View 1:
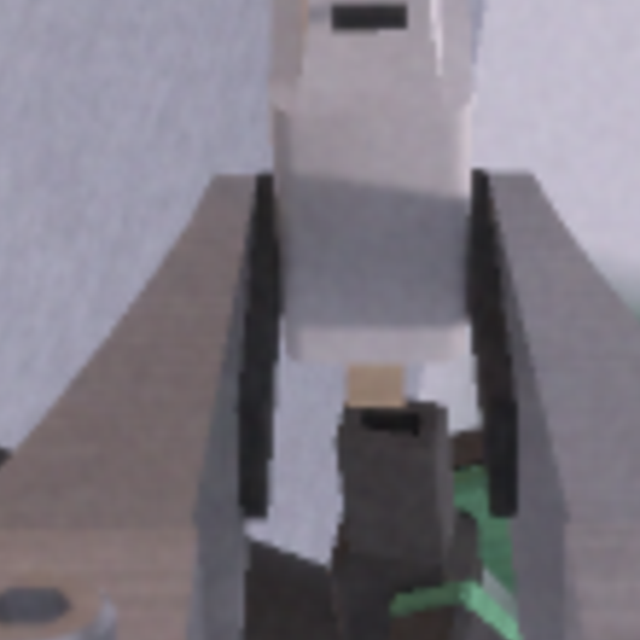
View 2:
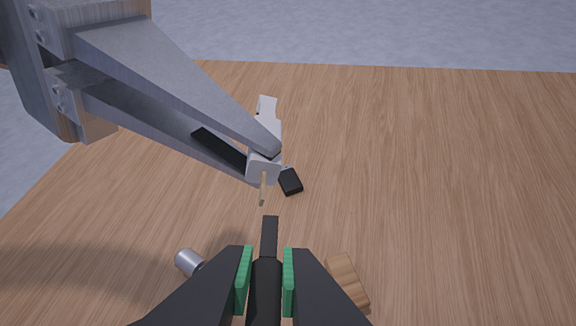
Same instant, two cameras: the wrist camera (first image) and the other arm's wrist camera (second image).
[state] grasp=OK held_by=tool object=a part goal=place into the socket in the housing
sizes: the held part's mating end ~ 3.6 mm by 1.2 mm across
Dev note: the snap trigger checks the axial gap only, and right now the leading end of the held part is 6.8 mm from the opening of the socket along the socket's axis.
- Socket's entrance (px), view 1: (390, 421)
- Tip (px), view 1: (375, 399)
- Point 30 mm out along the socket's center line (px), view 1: (357, 120)
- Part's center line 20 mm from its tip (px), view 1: (372, 210)
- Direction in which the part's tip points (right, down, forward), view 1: [0.03, 0.65, 0.76]
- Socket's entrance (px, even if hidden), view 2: (270, 221)
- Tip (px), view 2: (261, 203)
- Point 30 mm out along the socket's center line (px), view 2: (275, 154)
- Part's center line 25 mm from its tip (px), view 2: (264, 147)
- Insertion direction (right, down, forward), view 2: [-0.01, 0.65, -0.76]
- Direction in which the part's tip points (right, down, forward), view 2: [0.02, 0.70, -0.71]
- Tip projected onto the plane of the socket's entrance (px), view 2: (259, 221)
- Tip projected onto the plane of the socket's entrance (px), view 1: (382, 461)
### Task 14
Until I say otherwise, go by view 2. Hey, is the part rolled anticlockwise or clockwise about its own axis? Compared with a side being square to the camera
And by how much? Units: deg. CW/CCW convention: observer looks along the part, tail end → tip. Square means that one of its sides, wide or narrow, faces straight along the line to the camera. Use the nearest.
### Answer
Hard to tell from this view: probably between 3° anticlockwise and 33° anticlockwise. I'd look again from closer, or from another side.
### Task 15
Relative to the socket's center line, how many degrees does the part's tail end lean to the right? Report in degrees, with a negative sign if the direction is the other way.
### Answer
-2
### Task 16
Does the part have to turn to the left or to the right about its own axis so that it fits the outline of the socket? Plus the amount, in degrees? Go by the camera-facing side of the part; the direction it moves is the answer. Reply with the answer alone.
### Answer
Left, 12°
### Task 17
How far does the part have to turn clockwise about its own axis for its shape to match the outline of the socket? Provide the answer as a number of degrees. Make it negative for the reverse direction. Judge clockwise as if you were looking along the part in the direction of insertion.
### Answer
+12
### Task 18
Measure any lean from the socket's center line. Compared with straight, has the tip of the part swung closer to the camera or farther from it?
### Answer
farther
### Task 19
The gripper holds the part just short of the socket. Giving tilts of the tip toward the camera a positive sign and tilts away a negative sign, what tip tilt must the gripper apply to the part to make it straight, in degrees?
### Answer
+4°
